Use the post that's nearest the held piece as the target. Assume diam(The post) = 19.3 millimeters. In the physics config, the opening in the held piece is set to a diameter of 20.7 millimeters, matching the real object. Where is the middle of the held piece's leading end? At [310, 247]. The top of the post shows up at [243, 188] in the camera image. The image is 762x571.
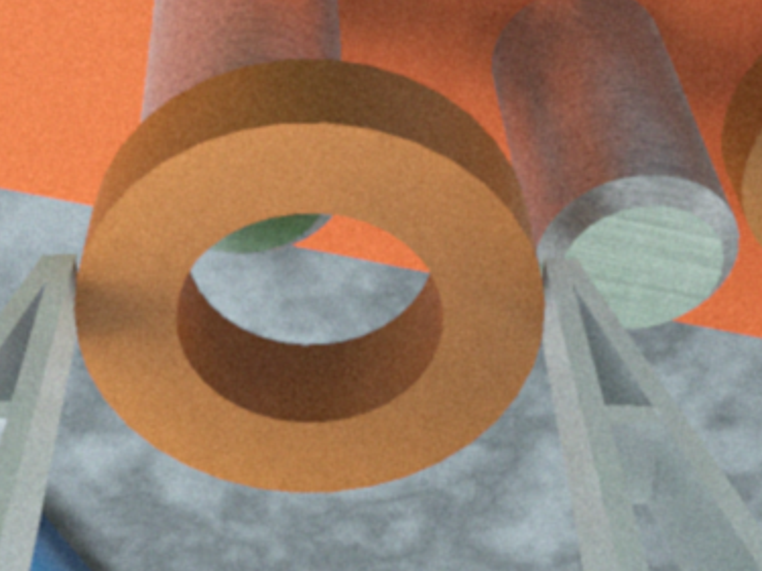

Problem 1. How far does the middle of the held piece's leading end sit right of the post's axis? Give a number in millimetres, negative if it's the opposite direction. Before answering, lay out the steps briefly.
Leading end at [310, 247], post at [243, 188]
Gap along the axis ≈ 9.9 mm
Pushed straight on, it lands at [307, 173]
Its miss has a component of 64.7 px right
Scale that way ≈ 11.29 px/mm
Offset = 64.7 / 11.29 = 5.7 mm
=> +5.7
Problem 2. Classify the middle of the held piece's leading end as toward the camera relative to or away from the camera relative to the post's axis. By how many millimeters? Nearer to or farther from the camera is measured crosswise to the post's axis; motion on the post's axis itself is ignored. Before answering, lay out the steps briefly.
Leading end at [310, 247], post at [243, 188]
Gap along the axis ≈ 9.9 mm
Pushed straight on, it lands at [307, 173]
Its miss has a component of 14.0 px toward the camera
Scale that way ≈ 8.82 px/mm
Offset = 14.0 / 8.82 = 1.6 mm
=> Toward, 1.6 mm
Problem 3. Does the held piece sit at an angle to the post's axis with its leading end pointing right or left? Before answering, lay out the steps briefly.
Leading end at [310, 247]
10 mm back along its center line: [309, 325]
If it were straight, that would be at [313, 333]
The difference has a component of 4.2 px left
At about 12.96 px/mm, that's 4.2 / 12.96 = 0.3 mm
Its back end leans asin(0.3 / 10) = 2° that way, so its leading end points right
=> Right
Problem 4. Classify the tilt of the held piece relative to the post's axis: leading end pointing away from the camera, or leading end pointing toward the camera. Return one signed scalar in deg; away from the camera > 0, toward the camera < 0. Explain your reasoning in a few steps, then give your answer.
Leading end at [310, 247]
10 mm back along its center line: [309, 325]
If it were straight, that would be at [313, 333]
The difference has a component of 7.6 px toward the camera
At about 9.39 px/mm, that's 7.6 / 9.39 = 0.8 mm
Its back end leans asin(0.8 / 10) = 5° that way, so its leading end points away from the camera
=> +5
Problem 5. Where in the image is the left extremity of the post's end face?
[156, 189]
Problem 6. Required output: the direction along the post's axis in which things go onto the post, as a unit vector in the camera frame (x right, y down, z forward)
[-0.04, -0.57, 0.82]
